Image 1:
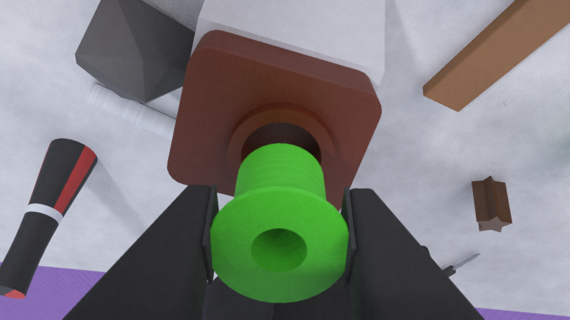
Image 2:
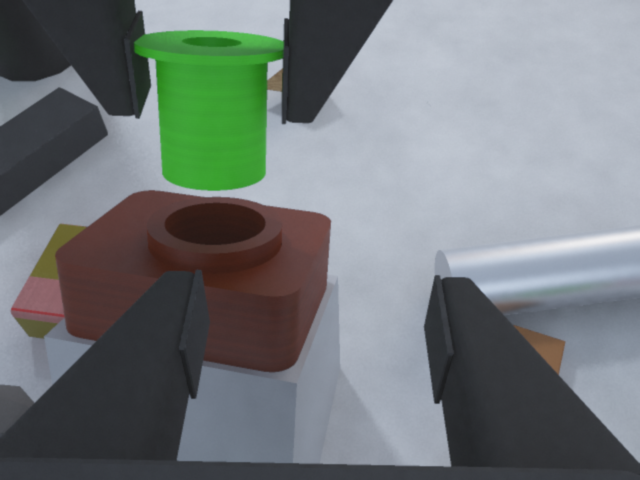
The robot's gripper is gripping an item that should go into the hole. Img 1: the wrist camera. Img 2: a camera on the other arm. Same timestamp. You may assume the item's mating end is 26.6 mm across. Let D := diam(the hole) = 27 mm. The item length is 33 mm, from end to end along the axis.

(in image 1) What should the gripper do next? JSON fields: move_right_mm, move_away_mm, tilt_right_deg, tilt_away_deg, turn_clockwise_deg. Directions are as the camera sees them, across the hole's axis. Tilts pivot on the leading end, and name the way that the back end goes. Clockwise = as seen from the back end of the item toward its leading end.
{"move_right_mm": 0.0, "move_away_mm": 0.1, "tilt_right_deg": 0, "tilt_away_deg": 0, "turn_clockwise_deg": 0}
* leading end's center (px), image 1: [280, 181]
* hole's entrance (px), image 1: [280, 158]
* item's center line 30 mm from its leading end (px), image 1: [279, 244]
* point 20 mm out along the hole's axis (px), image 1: [280, 191]
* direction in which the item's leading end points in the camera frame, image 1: [0.01, -0.49, 0.87]
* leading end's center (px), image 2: [214, 171]
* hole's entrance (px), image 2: [215, 222]
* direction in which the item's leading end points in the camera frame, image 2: [-0.06, 0.89, 0.44]
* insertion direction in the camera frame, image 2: [-0.06, 0.89, 0.44]
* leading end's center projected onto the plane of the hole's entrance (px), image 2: [215, 222]
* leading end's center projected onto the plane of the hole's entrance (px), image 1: [280, 158]
